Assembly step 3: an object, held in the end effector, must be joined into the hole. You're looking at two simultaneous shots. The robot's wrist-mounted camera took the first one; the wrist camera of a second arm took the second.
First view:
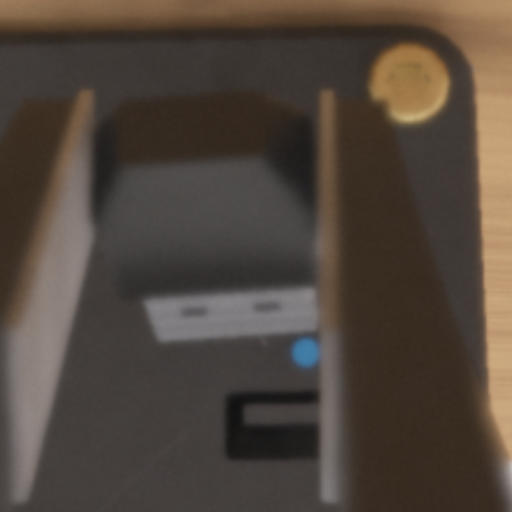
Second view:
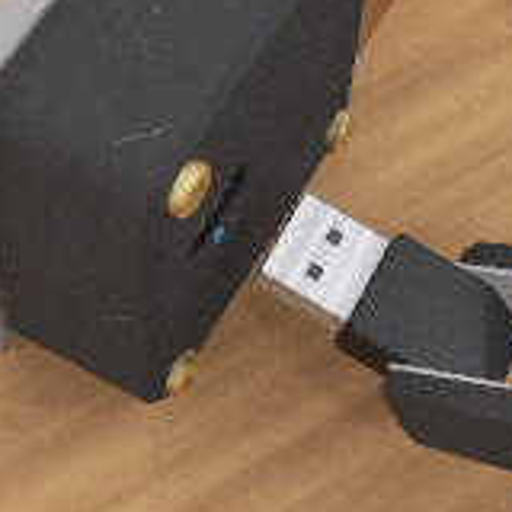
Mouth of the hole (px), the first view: (307, 424)
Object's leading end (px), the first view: (237, 307)
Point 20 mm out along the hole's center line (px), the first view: (302, 403)
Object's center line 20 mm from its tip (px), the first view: (209, 200)
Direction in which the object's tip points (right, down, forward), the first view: [0.06, 0.55, 0.83]
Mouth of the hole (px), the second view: (217, 210)
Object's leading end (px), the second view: (278, 236)
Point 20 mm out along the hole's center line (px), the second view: (372, 288)
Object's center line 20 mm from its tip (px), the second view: (423, 322)
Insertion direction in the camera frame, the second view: [-0.86, -0.43, 0.27]
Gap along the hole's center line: 6 mm
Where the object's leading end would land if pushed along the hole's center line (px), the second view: (236, 215)
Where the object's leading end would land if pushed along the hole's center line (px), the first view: (240, 316)
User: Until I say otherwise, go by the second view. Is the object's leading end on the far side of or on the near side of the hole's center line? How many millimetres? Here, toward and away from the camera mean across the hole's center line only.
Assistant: 10 mm to the far side
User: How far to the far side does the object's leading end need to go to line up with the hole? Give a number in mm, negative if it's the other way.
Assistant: -10
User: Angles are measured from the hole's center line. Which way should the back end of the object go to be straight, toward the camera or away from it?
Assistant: Toward the camera, by 13.3°.
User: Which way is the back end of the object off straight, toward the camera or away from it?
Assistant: Away from the camera, by 13.3°.
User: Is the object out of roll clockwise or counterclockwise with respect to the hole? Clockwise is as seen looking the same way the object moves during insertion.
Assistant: Counterclockwise
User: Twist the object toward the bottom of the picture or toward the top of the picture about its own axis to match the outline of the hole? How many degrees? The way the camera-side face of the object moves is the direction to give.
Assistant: 2.4° up
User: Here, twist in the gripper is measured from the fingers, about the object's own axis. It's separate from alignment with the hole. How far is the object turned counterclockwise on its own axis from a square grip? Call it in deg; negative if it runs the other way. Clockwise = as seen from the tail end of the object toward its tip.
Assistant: +2.8
